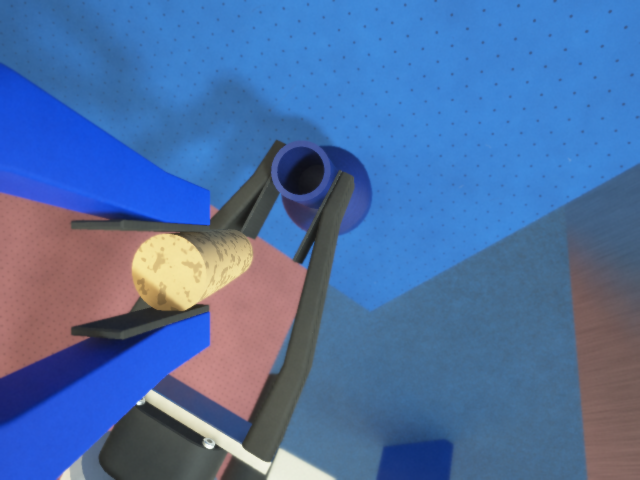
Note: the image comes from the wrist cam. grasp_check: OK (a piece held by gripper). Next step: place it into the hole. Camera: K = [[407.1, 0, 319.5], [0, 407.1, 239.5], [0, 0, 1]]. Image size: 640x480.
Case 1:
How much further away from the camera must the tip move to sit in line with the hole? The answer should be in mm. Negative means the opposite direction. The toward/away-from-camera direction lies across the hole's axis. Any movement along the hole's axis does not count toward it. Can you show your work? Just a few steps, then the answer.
Tip at (229, 252), hole at (300, 170)
Gap along the axis ≈ 25.6 mm
Pushed straight in, it lands at (253, 250)
Its miss has a component of 25.7 px further from the camera
Scale that way ≈ 2.38 px/mm
Offset = 25.7 / 2.38 = 10.8 mm
Answer: -10.8
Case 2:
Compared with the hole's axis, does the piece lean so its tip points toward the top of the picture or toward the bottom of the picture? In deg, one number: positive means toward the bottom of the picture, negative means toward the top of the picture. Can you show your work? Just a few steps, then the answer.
Tip at (229, 252)
30 mm back along its center line: (189, 266)
If it were straight, that would be at (188, 256)
The difference has a component of 10.0 px toward the bottom of the picture
At about 3.58 px/mm, that's 10.0 / 3.58 = 2.8 mm
Its rear end leans asin(2.8 / 30) = 5° that way, so its tip points toward the top of the picture
Answer: -5
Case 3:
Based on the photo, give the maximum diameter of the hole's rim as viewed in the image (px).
48
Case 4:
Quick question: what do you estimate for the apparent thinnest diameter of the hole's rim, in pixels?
46
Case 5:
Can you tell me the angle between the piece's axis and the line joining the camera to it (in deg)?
23
